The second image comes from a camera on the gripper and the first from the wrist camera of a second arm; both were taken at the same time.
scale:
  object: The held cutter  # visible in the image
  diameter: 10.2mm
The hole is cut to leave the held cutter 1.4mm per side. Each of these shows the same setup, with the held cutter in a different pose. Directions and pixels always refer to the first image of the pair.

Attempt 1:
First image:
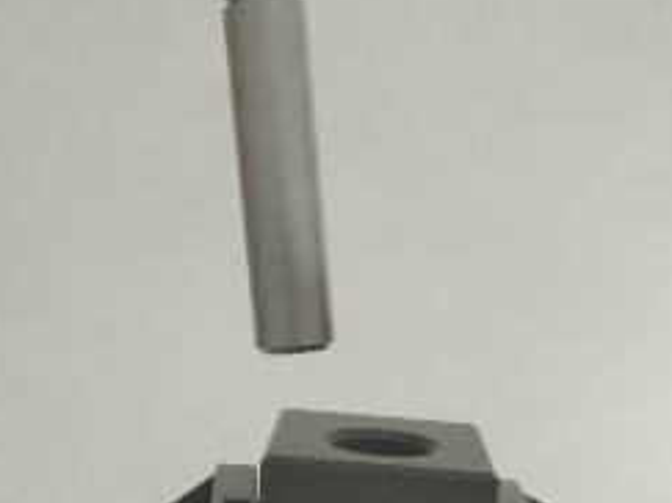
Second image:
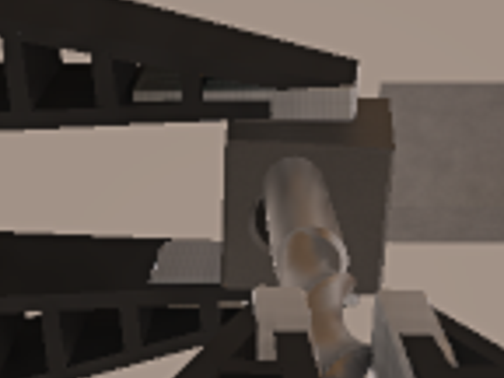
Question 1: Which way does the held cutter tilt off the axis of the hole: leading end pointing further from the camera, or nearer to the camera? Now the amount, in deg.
4° nearer
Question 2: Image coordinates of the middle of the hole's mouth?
(381, 441)
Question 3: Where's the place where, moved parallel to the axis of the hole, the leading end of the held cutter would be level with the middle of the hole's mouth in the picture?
(290, 434)

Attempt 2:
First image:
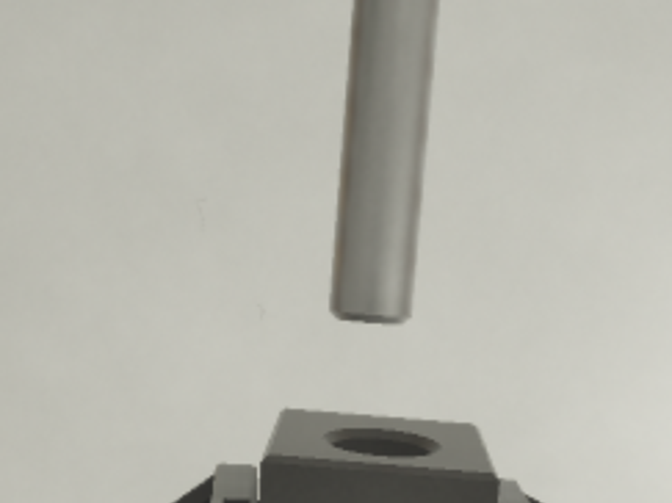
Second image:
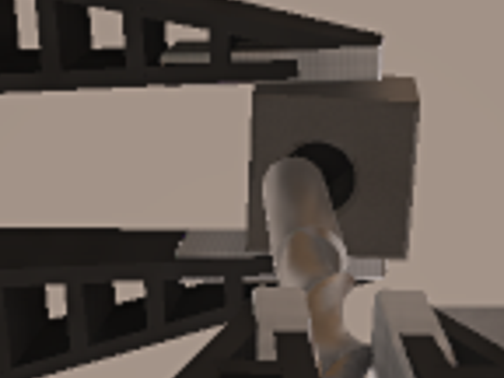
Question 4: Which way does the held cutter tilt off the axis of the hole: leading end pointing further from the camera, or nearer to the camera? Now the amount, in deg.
5° nearer
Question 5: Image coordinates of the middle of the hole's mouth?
(381, 441)
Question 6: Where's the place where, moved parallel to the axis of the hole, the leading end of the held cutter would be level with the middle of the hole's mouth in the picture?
(358, 447)
